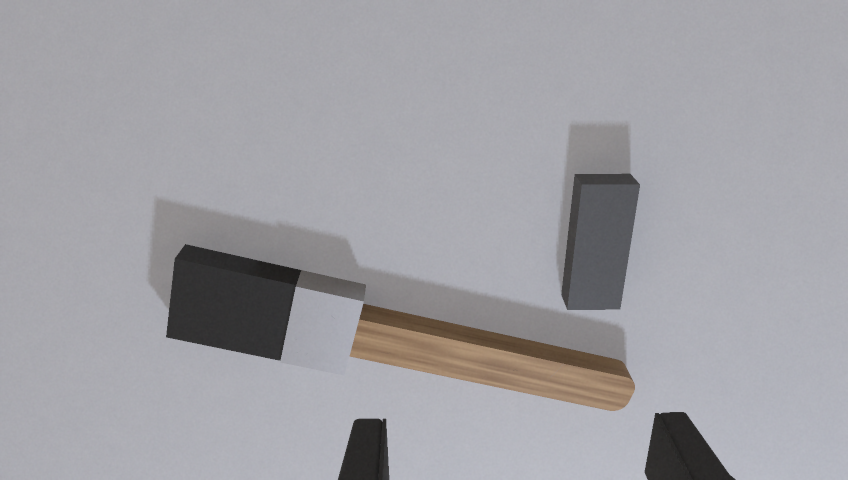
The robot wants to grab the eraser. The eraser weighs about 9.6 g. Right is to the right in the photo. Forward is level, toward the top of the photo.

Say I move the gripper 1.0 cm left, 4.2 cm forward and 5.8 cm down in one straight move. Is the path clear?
Yes.
